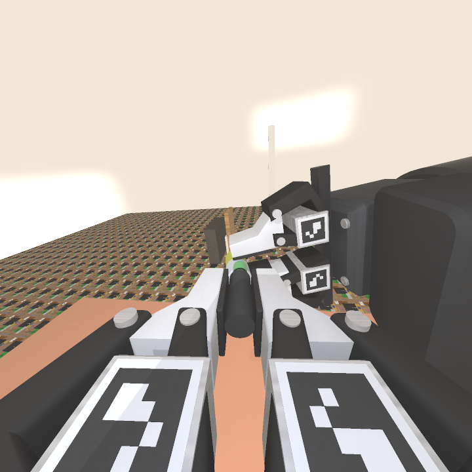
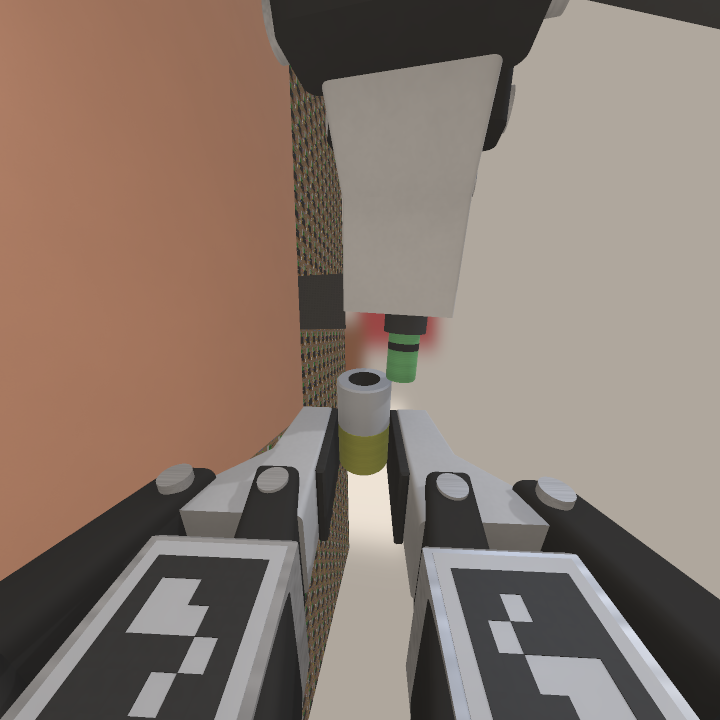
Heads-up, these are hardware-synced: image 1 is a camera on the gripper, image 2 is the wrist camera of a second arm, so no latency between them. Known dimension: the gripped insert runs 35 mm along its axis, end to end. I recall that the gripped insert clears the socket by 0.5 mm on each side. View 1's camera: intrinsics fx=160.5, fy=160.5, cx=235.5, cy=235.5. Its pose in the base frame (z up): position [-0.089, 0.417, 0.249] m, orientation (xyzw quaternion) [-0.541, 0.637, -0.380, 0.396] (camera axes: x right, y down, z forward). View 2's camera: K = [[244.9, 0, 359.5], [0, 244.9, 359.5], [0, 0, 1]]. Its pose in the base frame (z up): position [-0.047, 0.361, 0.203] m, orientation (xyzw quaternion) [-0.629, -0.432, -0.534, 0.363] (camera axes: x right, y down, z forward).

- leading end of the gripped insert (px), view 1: (240, 266)
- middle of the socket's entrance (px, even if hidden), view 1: (239, 279)
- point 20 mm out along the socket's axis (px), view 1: (245, 308)
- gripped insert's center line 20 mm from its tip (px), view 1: (239, 292)
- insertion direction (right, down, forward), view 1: [-0.10, -0.33, 0.94]
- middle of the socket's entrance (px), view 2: (364, 378)
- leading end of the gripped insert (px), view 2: (400, 378)
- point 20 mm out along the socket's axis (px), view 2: (365, 292)
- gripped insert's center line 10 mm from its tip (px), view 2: (404, 335)
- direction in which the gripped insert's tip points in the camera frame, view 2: [-0.04, 0.97, 0.26]
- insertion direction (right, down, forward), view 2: [0.00, 0.93, 0.37]
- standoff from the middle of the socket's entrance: 1.2 mm
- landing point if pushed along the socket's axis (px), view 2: (400, 382)
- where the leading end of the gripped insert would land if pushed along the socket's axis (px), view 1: (239, 265)

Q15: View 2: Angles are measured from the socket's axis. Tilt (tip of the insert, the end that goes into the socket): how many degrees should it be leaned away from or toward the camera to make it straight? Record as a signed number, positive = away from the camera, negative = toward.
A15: 7°

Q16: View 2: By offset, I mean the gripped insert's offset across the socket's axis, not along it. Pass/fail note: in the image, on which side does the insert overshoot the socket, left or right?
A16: Right

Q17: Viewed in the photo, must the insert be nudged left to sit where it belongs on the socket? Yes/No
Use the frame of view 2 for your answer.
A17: Yes

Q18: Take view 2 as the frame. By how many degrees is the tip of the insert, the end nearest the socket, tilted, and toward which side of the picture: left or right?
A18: 2° to the left
